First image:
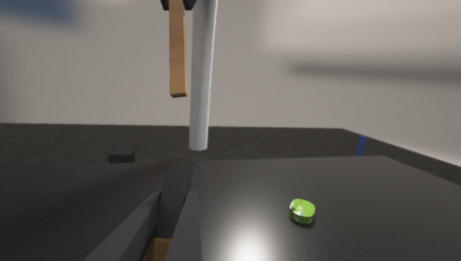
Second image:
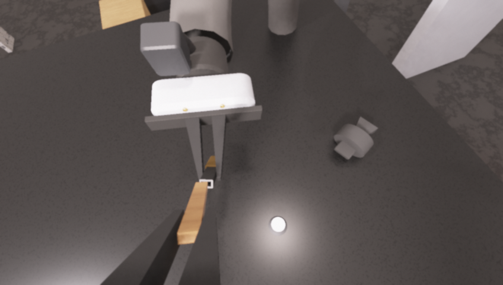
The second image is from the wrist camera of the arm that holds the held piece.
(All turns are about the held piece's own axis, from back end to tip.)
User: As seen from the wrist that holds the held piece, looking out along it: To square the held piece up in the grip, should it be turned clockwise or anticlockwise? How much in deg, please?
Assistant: Clockwise, 1°
